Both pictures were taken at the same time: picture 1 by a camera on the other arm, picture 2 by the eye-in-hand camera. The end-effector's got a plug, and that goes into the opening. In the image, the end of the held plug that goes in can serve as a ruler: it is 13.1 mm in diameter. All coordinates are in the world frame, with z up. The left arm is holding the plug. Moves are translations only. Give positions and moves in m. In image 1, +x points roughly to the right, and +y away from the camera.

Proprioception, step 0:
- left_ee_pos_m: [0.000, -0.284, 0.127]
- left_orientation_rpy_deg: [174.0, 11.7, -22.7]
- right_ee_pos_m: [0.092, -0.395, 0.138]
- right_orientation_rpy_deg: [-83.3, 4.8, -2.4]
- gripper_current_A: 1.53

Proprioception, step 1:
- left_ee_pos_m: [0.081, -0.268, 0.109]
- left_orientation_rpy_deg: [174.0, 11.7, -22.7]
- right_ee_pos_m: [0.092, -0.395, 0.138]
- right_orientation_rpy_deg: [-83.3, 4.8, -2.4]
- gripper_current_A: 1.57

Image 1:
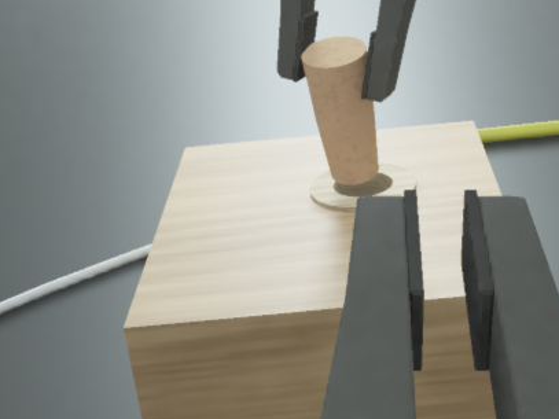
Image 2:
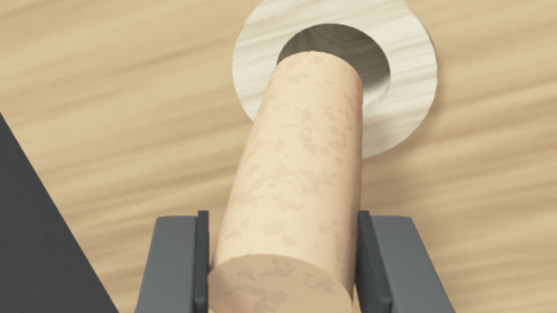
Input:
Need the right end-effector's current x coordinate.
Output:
0.092
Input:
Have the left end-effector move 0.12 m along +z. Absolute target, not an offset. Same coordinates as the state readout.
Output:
[0.081, -0.268, 0.229]
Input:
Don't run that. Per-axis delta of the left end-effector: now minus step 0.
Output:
[0.081, 0.016, -0.018]
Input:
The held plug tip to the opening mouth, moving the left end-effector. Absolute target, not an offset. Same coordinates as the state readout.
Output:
[0.083, -0.268, 0.106]
